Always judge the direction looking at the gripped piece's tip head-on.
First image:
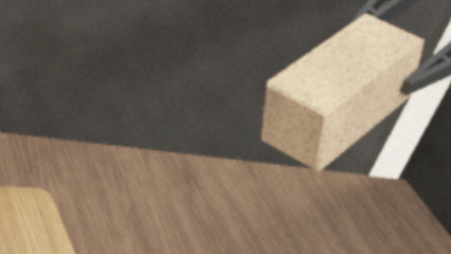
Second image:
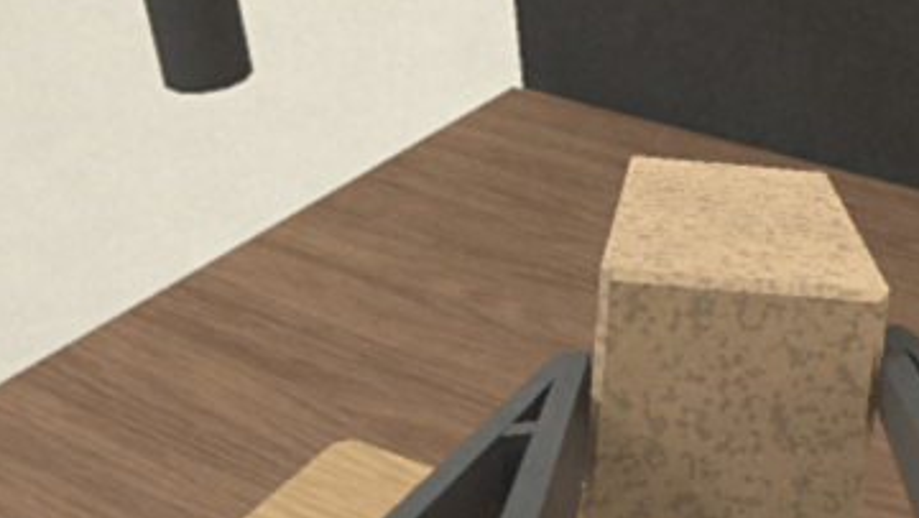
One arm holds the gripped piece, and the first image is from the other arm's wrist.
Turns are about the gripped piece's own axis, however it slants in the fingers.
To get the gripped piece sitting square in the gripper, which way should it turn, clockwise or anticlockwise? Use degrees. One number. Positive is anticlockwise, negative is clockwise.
-10

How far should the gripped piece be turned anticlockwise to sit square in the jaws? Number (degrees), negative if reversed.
-10
